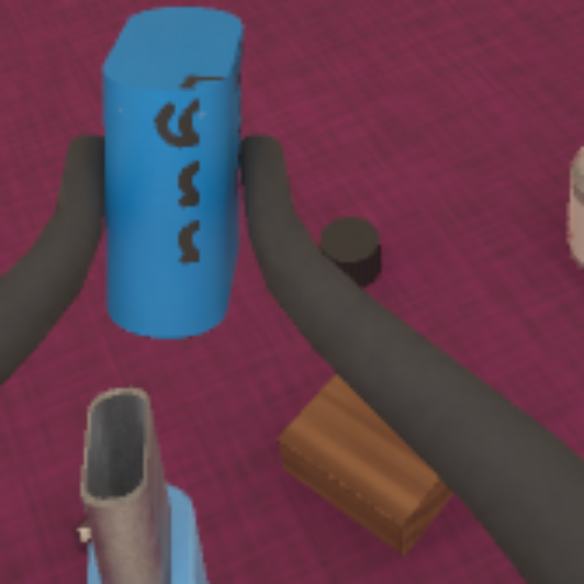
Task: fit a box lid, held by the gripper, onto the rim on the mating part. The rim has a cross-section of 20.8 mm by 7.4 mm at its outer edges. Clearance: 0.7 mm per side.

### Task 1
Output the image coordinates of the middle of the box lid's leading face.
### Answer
[176, 276]
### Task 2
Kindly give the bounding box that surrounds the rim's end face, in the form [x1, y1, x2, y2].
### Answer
[81, 387, 149, 507]
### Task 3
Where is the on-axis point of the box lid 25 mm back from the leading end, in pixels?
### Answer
[176, 76]
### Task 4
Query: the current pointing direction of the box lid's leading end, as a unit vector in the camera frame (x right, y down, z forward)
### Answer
[0.00, 0.96, 0.29]
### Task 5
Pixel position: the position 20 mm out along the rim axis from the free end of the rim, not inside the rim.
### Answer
[84, 291]
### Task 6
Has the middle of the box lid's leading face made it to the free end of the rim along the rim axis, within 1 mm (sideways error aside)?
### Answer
no
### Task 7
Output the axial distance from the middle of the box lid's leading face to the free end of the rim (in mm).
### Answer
15.1 mm
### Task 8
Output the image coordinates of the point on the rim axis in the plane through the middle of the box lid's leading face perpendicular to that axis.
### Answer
[92, 329]
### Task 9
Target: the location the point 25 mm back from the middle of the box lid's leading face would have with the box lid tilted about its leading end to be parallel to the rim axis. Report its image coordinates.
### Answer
[139, 80]
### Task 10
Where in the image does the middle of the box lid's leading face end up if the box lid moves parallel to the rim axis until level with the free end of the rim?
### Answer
[196, 385]
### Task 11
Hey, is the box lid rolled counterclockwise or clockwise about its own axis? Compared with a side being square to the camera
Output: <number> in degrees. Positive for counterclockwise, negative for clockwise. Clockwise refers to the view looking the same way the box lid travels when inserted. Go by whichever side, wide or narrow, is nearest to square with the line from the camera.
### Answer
-8
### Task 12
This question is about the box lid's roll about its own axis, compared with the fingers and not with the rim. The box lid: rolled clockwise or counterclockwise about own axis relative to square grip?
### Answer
clockwise
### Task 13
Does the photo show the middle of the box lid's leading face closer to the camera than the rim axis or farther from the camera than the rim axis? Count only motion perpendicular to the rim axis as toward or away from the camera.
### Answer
farther
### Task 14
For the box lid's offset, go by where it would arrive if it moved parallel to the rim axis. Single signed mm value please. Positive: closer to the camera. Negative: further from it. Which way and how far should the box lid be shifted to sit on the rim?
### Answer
7.4
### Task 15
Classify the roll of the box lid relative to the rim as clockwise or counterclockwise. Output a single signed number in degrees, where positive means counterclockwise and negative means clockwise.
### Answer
-8
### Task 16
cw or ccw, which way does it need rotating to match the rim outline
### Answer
ccw
